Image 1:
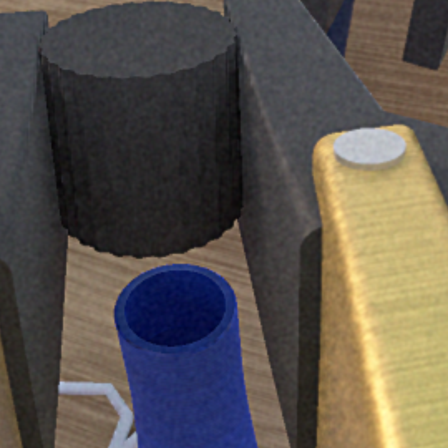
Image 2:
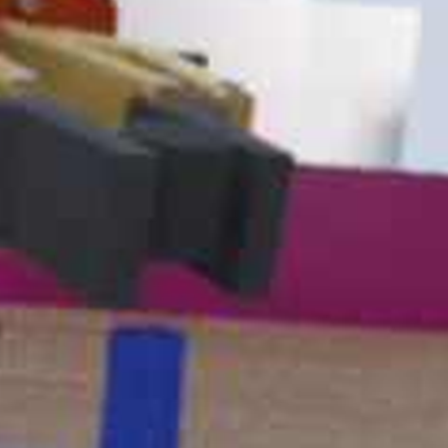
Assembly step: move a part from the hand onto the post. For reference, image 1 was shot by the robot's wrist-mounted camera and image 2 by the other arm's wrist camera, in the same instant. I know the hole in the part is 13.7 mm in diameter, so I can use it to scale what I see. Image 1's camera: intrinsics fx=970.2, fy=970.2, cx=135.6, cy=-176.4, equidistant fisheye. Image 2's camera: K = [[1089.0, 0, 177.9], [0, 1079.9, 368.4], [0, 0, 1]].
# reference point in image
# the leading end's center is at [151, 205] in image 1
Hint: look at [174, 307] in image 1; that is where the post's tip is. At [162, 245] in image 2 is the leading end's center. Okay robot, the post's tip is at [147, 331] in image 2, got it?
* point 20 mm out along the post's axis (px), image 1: [154, 172]
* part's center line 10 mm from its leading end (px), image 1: [144, 115]
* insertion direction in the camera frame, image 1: [0.12, 0.92, 0.38]
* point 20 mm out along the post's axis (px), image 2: [156, 209]
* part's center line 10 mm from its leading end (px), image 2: [171, 185]
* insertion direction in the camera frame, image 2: [-0.08, 0.98, 0.21]
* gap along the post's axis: 14.3 mm
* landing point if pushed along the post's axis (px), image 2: [156, 333]
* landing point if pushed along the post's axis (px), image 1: [166, 298]
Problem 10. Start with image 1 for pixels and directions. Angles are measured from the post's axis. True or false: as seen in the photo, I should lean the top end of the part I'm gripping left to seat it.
True
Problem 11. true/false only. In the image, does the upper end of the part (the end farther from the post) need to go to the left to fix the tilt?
true
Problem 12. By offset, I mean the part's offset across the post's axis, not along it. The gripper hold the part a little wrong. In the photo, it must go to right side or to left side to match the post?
Right side
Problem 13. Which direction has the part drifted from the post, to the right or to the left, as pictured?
It has drifted to the left.
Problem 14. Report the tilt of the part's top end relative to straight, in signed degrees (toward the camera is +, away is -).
-12°
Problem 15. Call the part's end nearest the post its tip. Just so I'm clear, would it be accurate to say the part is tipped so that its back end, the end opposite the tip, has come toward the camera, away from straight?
No
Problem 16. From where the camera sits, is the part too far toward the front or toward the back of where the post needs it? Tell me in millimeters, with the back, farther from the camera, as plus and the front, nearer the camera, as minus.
+1.4 mm
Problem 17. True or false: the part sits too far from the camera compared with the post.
True
